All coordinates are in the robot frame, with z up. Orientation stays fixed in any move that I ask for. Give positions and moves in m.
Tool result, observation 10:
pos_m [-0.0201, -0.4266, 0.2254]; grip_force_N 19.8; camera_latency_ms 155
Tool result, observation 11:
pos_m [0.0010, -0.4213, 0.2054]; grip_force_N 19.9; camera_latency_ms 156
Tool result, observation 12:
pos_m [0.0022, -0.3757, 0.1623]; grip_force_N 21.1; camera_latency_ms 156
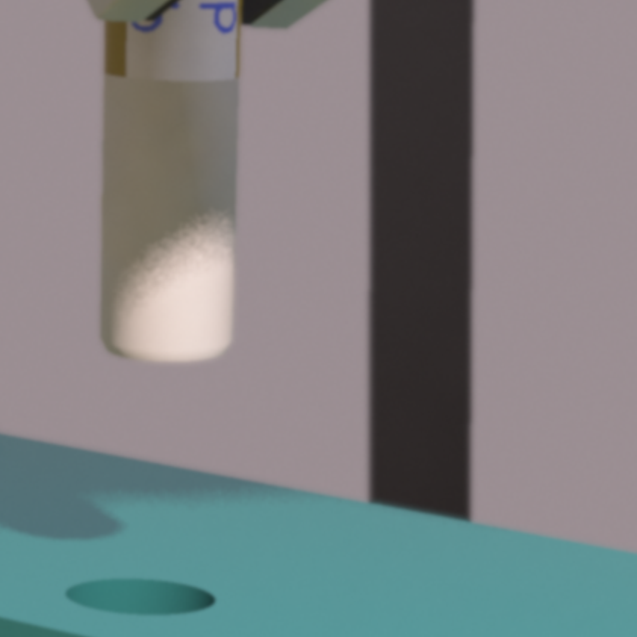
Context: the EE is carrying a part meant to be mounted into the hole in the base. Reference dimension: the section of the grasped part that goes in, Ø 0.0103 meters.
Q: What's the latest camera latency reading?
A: 156 ms

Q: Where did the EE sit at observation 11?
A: [0.0010, -0.4213, 0.2054]

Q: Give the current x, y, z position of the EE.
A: [0.0022, -0.3757, 0.1623]
